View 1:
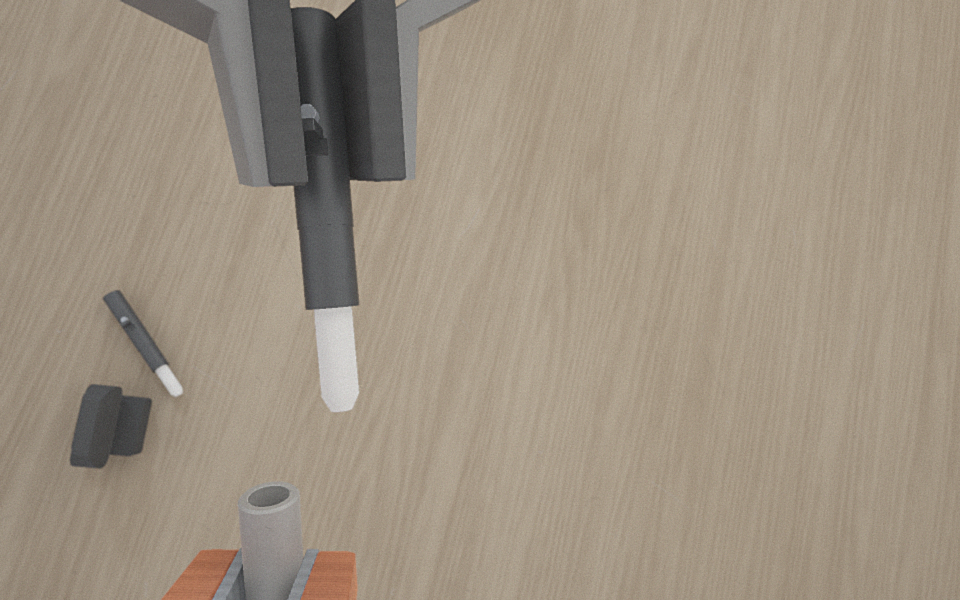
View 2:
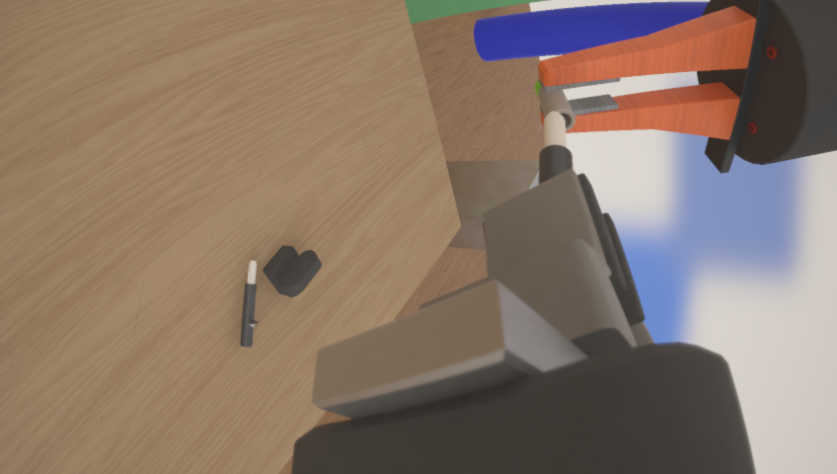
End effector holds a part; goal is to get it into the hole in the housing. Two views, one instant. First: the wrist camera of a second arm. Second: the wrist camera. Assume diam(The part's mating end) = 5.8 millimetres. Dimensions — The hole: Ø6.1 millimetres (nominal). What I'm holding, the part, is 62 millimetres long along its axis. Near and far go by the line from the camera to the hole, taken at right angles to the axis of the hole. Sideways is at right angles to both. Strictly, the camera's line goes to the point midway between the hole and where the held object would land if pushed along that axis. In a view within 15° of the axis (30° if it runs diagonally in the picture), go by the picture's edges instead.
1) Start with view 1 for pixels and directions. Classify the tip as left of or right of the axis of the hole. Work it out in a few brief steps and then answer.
Tip at (341, 409), hole at (269, 495)
Gap along the axis ≈ 12.2 mm
Pushed straight in, it lands at (344, 478)
Its miss has a component of 76.5 px right
Scale that way ≈ 6.57 px/mm
Offset = 76.5 / 6.57 = 11.6 mm
Answer: Right
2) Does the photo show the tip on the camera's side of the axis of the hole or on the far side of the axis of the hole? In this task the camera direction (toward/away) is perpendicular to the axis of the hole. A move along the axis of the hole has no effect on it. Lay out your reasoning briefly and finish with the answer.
View 1: tip at (341, 409), hole at (269, 495)
View 2: tip at (554, 116), hole at (562, 121)
Let g be the gap along the axis, d the offset away from view 1's camera, and s the offset to the right in view 1
s ≈ 11.7 mm
In view 1 it looks 11.1 mm out along the axis: 0.87 g + 0.49 d - 0.03 s = 11.1
In view 2 it looks -1.4 mm across the axis (right is positive): -1.0 d + 0.02 s = -1.4
Solving: g = 12.2 mm, d = 1.6 mm
Answer: Far side
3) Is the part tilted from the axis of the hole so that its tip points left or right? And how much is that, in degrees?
Right, 2 degrees
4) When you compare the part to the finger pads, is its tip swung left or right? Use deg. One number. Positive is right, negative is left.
-3
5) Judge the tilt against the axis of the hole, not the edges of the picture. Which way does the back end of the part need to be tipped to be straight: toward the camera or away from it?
The back end needs to be tipped toward the camera.
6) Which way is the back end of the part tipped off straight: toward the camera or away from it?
The back end is tipped away from the camera.
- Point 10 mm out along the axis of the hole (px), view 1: (264, 435)
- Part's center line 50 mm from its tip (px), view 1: (314, 95)
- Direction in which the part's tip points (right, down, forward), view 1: [0.08, 1.00, 0.03]
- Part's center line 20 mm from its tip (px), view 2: (555, 167)
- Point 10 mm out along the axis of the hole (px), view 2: (569, 140)
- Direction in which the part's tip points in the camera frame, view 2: [0.20, -0.81, 0.55]
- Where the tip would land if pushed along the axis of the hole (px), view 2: (545, 94)
